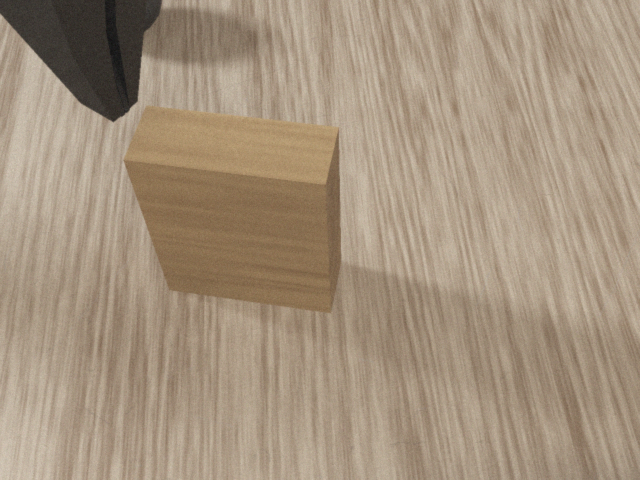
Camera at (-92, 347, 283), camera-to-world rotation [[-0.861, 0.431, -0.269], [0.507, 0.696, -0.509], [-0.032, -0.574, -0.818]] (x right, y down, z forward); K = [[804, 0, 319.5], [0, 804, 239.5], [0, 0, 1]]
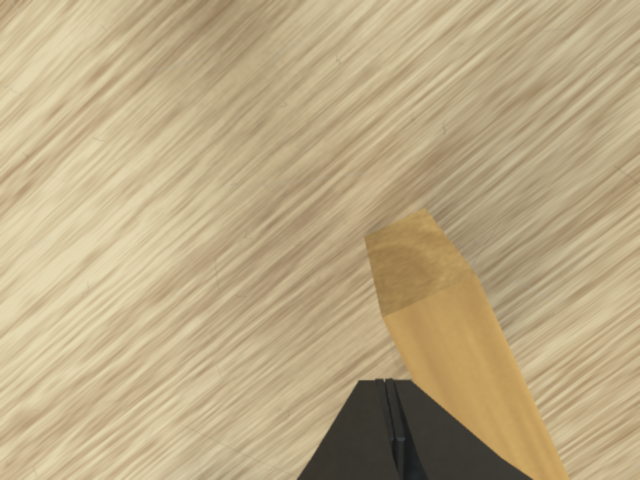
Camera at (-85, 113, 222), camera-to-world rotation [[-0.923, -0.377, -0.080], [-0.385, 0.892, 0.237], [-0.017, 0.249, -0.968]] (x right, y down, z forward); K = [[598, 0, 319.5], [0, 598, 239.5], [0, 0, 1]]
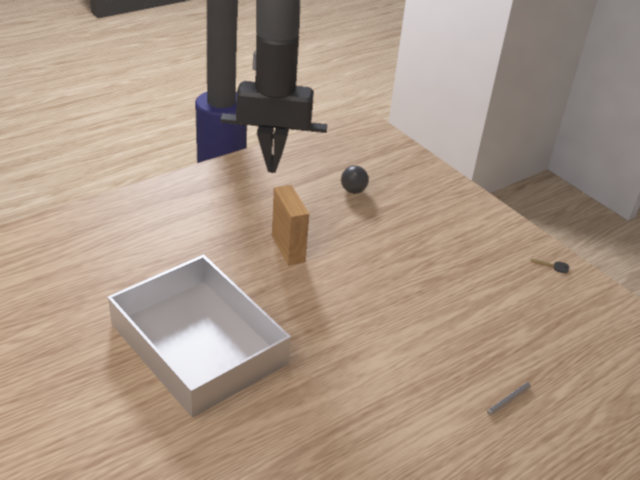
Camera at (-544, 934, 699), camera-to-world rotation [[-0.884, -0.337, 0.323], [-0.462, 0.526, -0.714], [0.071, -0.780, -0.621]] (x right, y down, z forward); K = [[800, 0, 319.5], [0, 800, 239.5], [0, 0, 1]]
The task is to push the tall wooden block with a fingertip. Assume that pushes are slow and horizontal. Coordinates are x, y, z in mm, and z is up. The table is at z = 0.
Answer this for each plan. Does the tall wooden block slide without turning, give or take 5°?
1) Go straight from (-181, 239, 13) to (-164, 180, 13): No.
